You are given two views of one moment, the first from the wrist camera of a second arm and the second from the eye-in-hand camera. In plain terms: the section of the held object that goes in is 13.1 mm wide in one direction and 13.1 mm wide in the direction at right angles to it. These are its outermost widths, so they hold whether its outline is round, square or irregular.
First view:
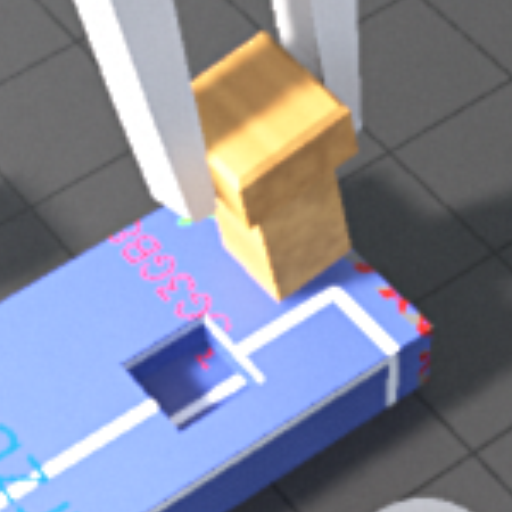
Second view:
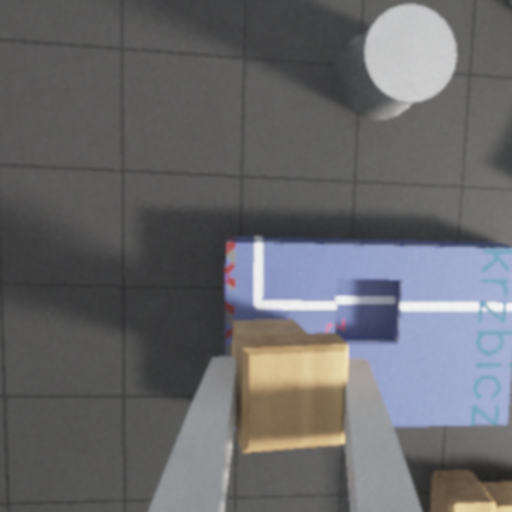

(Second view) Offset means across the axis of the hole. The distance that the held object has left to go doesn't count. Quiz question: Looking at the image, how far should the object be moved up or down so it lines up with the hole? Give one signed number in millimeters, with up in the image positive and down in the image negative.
+7 mm

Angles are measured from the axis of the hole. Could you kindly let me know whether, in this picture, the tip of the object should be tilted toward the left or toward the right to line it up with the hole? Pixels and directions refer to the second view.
The tip should be tilted toward the right.

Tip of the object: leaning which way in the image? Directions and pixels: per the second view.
Left

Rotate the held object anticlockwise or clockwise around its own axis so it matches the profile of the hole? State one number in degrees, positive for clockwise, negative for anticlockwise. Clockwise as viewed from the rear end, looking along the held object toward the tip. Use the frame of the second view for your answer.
0.0

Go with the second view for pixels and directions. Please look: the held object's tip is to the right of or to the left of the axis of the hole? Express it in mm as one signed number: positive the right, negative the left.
-23
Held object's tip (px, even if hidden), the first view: x=288, y=250
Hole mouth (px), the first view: x=192, y=371
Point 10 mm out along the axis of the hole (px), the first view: x=187, y=329
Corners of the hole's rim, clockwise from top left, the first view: x=120, y=364, x=203, y=312, x=265, y=378, x=180, y=432
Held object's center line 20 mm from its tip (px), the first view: x=267, y=170
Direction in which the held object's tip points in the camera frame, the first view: [0.19, 0.49, 0.85]
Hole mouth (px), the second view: x=368, y=311
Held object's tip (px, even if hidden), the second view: x=262, y=348
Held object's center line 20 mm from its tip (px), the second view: x=280, y=375
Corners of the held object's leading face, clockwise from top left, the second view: x=234, y=322, x=290, y=320, x=289, y=374, x=234, y=376
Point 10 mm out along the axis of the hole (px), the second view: x=376, y=321
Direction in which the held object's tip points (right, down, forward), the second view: [-0.31, -0.17, 0.94]
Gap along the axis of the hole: 1 mm
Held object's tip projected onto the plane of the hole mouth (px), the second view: x=262, y=347
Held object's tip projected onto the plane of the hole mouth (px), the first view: x=288, y=254
